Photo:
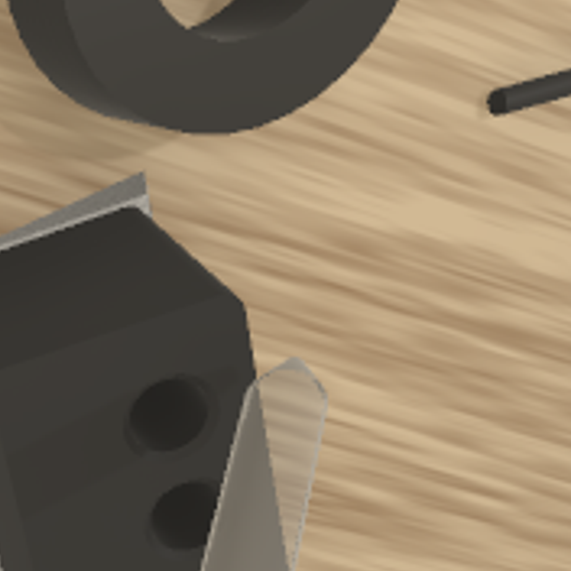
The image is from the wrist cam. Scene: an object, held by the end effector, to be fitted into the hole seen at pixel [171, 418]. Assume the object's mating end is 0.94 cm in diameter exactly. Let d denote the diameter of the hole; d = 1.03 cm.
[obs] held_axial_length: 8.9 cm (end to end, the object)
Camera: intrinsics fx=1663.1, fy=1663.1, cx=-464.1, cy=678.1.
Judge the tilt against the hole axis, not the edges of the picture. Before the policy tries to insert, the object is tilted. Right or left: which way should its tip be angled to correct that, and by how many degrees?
Left, 23.2 degrees
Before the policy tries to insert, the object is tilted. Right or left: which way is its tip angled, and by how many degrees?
Right, 23.2 degrees
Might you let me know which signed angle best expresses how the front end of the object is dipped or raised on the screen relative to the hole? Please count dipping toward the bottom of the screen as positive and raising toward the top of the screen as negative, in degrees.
-14.4°
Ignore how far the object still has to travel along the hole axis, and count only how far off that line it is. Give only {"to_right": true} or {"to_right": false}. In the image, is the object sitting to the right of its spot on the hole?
{"to_right": true}
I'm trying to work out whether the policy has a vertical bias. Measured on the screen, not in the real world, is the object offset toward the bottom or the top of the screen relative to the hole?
Top
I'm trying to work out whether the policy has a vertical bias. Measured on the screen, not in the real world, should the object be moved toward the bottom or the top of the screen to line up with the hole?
Bottom
